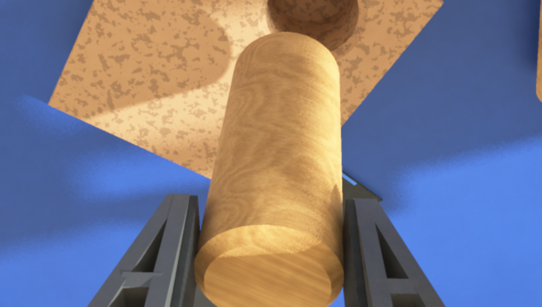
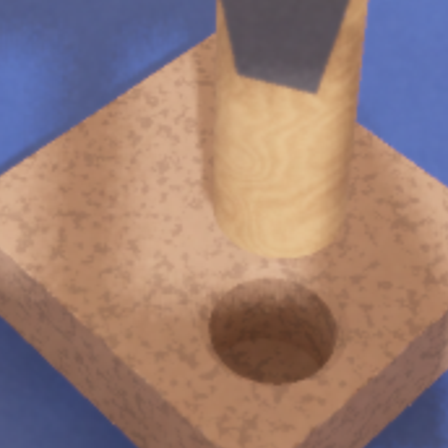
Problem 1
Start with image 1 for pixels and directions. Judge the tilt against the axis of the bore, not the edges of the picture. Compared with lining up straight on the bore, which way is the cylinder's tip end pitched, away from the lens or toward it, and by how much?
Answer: Toward the lens, 2°
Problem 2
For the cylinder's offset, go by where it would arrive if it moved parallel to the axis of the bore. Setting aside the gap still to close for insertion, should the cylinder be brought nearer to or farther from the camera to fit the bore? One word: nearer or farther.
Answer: nearer
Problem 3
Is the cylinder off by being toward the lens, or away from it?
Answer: Away from the lens, 1.8 mm.
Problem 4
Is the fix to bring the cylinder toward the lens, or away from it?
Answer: Toward the lens, 1.8 mm.
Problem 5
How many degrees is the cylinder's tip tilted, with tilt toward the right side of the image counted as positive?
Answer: 2°
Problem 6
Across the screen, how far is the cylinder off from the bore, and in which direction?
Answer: 6.0 mm to the left
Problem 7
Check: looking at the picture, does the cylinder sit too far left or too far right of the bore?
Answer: Too far left
